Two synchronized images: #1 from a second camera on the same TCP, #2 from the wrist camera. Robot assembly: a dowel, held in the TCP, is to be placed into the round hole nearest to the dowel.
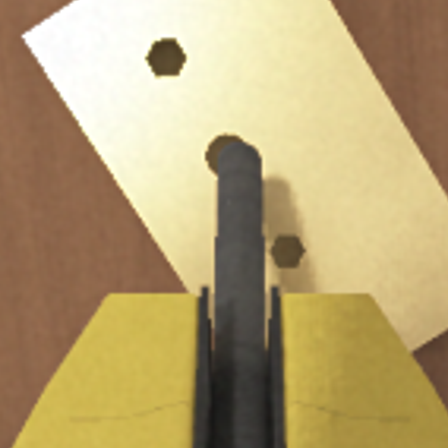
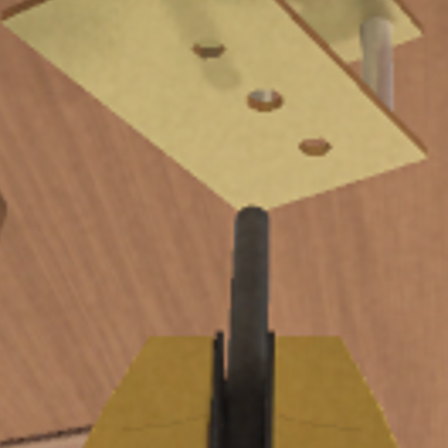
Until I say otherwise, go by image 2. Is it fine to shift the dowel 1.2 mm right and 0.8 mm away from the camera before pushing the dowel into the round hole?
No. Swing the dowel's tail end 28° away from the camera, pivoting on its tip. Then make that move, and slide it straight in.
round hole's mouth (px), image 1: (227, 156)
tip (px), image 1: (239, 161)
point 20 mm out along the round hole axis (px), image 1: (228, 154)
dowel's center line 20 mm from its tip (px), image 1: (239, 262)
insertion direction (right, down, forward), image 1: [-0.02, -0.19, 0.98]
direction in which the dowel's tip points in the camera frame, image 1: [0.00, -0.63, 0.78]
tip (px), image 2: (252, 220)
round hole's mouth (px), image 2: (264, 100)
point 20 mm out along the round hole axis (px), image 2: (261, 221)
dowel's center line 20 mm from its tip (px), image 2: (249, 303)
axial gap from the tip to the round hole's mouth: 20.4 mm
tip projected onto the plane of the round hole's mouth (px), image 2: (256, 97)
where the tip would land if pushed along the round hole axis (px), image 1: (237, 162)
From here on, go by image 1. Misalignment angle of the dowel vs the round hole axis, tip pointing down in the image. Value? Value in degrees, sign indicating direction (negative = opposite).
-28
